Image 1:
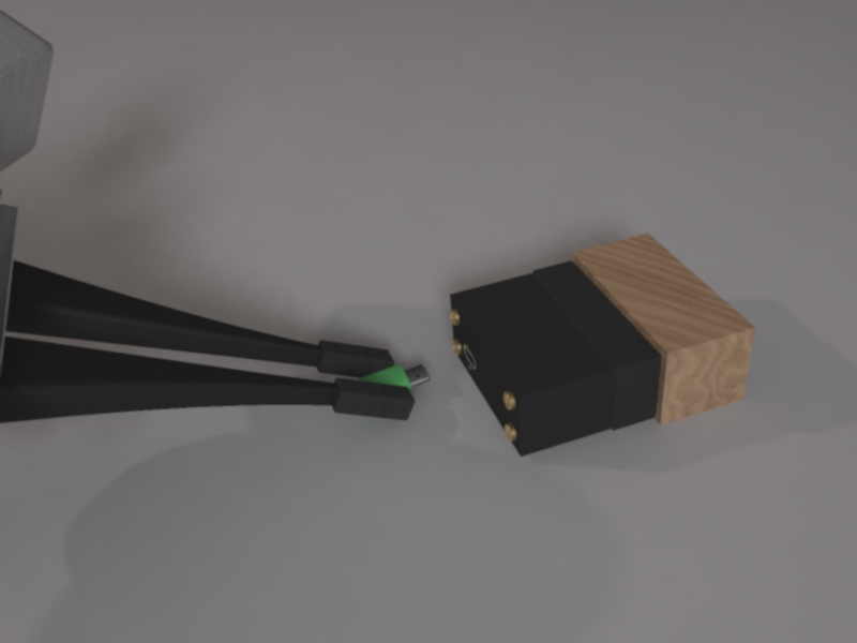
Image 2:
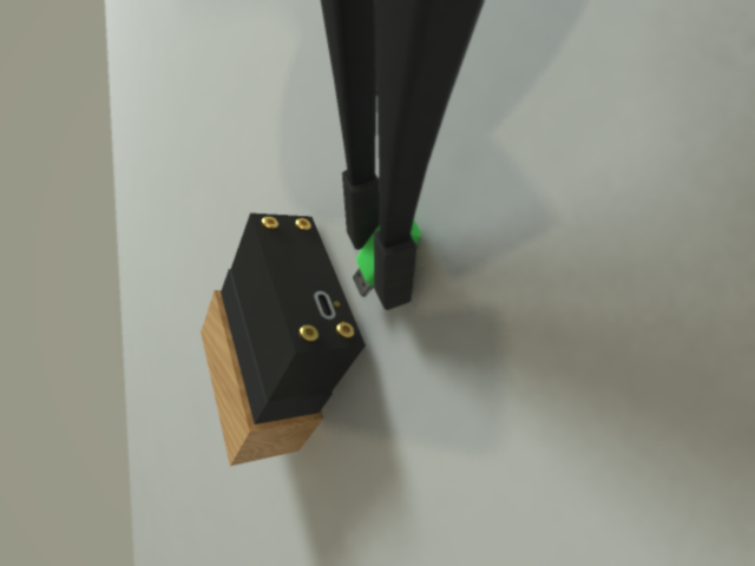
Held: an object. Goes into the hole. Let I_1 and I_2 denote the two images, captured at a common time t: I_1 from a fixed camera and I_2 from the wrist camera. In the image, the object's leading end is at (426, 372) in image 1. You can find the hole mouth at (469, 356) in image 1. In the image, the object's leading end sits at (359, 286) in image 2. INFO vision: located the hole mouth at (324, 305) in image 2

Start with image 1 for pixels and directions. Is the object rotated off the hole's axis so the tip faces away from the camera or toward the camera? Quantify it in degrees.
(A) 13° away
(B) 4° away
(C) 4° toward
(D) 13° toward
C
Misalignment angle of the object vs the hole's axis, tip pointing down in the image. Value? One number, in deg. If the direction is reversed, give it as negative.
-5
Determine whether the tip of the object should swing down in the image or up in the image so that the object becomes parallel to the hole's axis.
Down
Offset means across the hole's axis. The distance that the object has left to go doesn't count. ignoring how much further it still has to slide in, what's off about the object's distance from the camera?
it's too far
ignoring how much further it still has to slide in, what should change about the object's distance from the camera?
make it closer
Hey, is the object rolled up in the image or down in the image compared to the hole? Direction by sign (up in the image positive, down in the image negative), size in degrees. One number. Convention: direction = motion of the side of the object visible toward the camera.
+2
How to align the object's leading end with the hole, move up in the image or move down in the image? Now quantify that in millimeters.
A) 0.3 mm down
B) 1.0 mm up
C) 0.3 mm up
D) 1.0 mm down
B
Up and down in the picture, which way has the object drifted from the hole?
Down
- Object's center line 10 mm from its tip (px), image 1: (397, 382)
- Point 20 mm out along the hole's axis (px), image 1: (411, 373)
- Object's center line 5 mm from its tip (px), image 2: (367, 276)
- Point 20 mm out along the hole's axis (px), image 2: (348, 263)
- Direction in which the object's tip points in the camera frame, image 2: [-0.50, 0.63, 0.59]
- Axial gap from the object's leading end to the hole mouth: 14.0 mm
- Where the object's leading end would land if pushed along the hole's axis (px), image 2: (341, 314)
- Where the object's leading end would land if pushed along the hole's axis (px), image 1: (466, 361)
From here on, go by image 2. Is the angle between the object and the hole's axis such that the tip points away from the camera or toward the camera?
Toward
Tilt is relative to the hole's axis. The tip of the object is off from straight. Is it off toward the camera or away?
toward
